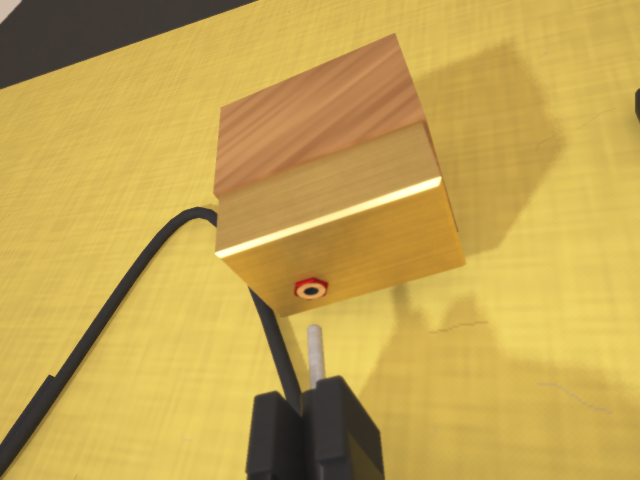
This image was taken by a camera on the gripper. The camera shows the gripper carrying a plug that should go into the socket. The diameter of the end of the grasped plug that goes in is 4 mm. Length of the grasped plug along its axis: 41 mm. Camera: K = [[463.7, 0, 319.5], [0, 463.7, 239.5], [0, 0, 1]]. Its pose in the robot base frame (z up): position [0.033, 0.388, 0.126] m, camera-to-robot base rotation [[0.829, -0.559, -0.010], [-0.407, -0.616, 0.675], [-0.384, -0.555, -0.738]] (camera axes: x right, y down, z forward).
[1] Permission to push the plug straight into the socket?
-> Yes. It's lined up and straight, so push it straight in.
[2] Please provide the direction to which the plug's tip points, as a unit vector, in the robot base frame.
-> [0.37, 0.93, 0.01]
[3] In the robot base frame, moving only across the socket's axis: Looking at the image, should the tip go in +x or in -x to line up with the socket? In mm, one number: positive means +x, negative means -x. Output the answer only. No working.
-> 0.0
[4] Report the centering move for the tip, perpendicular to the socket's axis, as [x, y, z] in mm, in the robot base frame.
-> [0.0, 0.0, 0.0]
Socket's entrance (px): [311, 291]
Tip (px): [314, 326]
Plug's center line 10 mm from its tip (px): [316, 363]
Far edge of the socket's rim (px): [311, 295]
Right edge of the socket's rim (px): [318, 290]
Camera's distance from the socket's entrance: 13.0 cm
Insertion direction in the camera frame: [-0.08, -0.78, 0.63]
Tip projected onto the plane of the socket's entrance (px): [311, 291]
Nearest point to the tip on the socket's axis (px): [314, 326]
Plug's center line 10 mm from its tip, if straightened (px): [317, 362]
